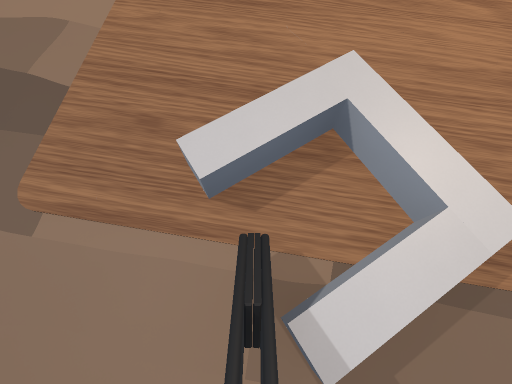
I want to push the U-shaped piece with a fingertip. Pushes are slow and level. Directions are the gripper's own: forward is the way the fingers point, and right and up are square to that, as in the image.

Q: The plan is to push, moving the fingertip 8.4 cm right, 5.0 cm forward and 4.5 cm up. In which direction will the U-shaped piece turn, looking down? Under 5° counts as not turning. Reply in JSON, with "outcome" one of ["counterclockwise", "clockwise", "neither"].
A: {"outcome": "neither"}

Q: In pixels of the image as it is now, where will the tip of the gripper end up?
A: (432, 112)

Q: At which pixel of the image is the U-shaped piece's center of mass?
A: (351, 180)
